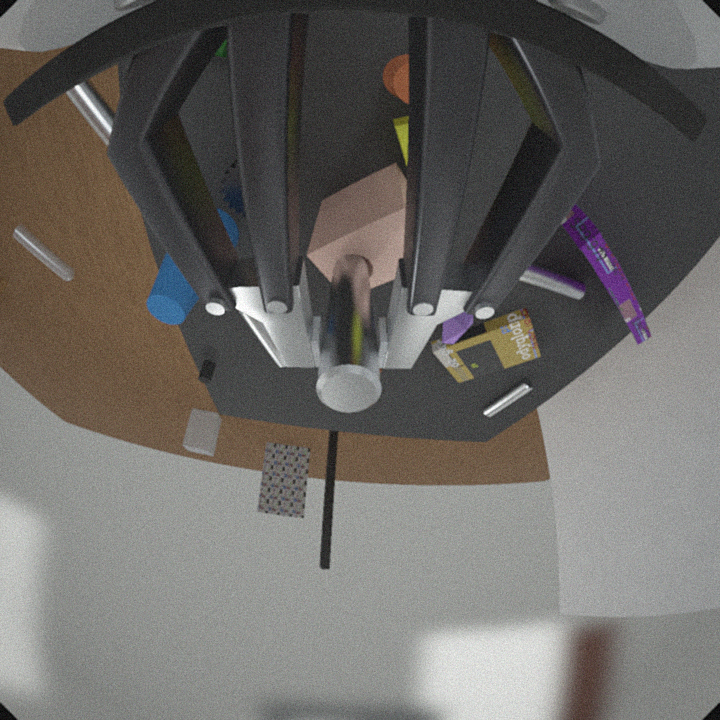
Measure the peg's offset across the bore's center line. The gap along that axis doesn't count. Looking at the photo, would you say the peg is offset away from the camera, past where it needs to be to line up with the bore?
No

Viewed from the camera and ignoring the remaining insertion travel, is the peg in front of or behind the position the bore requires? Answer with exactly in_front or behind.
in_front

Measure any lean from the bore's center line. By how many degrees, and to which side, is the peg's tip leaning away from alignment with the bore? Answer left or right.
2 degrees, left

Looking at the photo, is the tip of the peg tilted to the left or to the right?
To the left.

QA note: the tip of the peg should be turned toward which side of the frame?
Right

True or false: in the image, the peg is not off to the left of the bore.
False

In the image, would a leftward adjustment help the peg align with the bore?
No

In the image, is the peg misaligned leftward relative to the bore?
Yes

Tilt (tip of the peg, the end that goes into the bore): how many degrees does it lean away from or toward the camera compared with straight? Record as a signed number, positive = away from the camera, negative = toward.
19°
